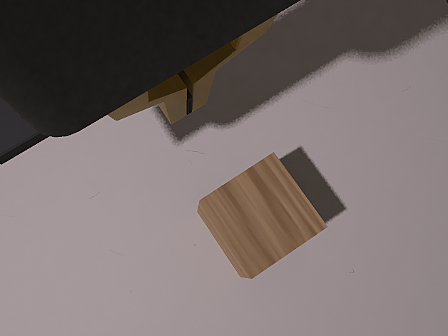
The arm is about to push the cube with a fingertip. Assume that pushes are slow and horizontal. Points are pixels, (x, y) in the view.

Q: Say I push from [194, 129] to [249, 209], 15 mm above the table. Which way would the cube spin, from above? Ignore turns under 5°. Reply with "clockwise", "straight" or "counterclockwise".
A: straight
